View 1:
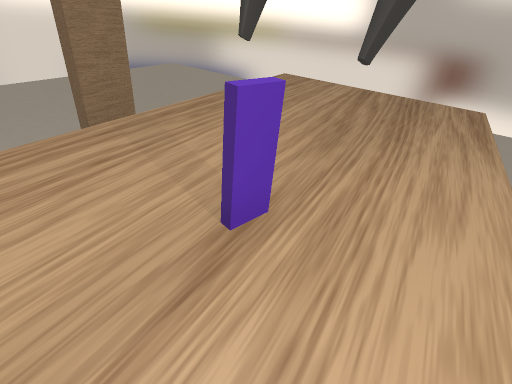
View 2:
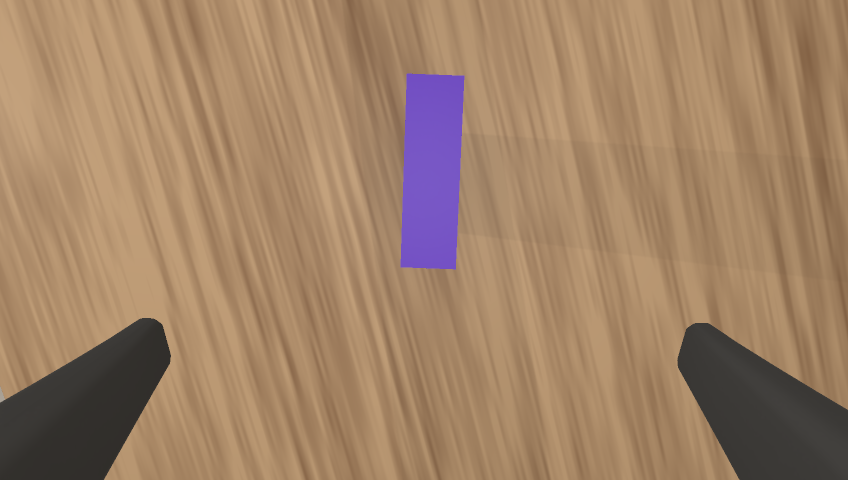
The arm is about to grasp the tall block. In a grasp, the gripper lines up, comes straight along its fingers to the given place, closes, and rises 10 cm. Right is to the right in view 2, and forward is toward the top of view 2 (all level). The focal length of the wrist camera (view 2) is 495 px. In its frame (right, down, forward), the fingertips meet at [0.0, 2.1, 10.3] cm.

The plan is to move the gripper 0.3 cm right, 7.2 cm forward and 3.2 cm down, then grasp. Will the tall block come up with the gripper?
No.

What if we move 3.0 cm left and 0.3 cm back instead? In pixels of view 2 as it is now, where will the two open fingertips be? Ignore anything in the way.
[25, 354] and [538, 358]

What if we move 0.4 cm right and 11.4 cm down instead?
[310, 259] and [555, 261]
